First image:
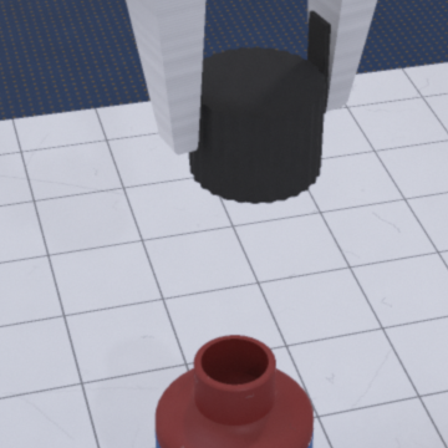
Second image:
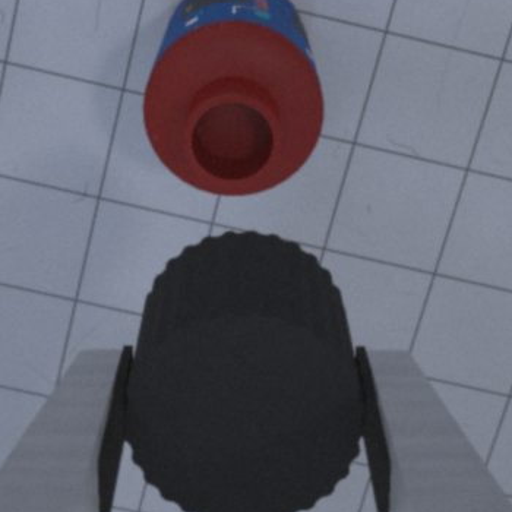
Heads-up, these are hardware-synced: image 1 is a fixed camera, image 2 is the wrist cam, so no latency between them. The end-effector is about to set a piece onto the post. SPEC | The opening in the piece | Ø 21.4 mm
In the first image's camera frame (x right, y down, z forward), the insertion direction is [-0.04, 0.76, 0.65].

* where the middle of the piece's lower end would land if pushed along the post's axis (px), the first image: (252, 368)
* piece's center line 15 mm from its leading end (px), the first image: (256, 102)
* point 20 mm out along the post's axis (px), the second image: (230, 182)
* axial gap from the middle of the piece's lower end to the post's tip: 57.8 mm
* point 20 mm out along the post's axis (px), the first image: (235, 296)

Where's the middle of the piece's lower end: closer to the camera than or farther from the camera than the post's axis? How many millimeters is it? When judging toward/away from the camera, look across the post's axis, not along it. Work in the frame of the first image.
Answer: closer, 2.4 mm

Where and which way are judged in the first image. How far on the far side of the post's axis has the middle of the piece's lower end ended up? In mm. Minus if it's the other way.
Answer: -2.4

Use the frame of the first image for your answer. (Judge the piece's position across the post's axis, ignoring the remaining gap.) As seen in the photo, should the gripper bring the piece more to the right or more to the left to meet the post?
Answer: It should bring it more to the left.

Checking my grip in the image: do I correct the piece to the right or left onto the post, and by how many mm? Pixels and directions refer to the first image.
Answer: Left, 4.1 mm

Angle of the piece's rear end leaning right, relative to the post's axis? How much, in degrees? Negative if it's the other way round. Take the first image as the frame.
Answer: 0
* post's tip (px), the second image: (232, 141)
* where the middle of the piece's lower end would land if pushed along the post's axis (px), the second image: (244, 161)
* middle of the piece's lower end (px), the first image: (255, 165)

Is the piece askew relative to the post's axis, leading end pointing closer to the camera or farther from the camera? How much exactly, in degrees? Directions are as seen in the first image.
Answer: 0 deg
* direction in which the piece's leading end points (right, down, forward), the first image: [-0.04, 0.76, 0.65]
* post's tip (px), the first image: (234, 361)
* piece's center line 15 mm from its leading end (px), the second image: (244, 394)
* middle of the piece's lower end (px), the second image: (244, 324)
